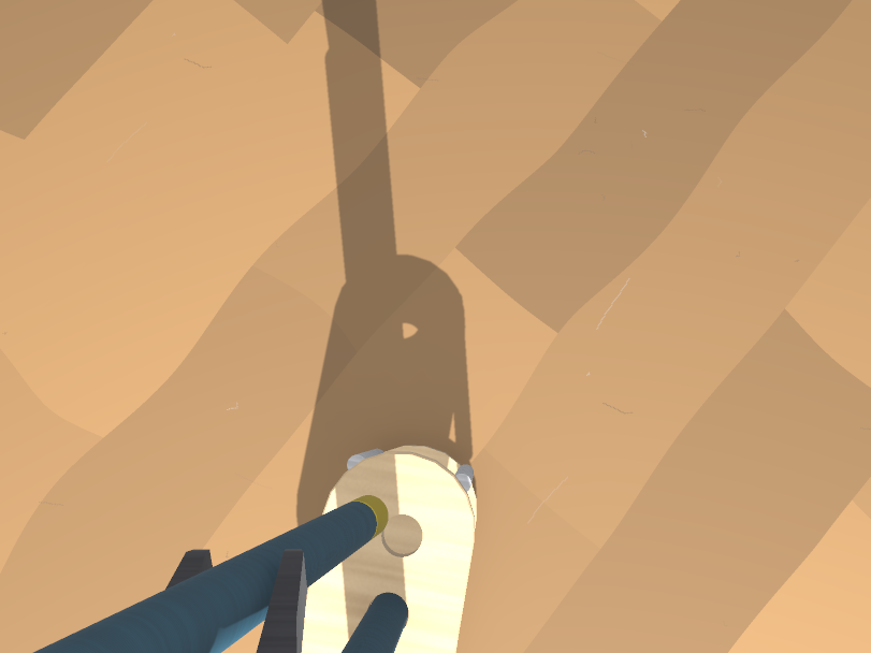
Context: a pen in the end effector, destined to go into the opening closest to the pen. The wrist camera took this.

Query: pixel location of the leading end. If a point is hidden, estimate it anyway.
(369, 515)
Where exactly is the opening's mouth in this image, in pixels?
(402, 535)
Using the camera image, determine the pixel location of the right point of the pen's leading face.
(384, 515)
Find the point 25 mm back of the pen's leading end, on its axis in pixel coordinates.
(340, 532)
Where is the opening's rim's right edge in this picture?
(422, 535)
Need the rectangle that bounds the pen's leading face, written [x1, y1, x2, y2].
[353, 499, 384, 532]
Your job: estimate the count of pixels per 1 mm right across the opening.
4.1
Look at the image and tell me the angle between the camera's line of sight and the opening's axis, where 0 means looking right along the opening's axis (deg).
11 degrees
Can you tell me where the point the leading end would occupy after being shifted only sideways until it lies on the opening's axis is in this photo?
(397, 542)
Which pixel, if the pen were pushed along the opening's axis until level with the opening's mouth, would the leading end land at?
(375, 510)
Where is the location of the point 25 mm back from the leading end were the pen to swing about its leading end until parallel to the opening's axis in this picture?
(350, 531)
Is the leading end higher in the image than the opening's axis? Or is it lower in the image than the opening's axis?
Higher
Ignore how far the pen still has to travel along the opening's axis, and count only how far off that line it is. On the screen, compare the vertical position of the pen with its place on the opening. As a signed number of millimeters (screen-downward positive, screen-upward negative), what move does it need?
+6.0 mm
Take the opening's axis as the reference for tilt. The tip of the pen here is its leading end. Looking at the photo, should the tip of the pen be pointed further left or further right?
It should be pointed further left.
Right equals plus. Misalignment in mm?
-6.6 mm
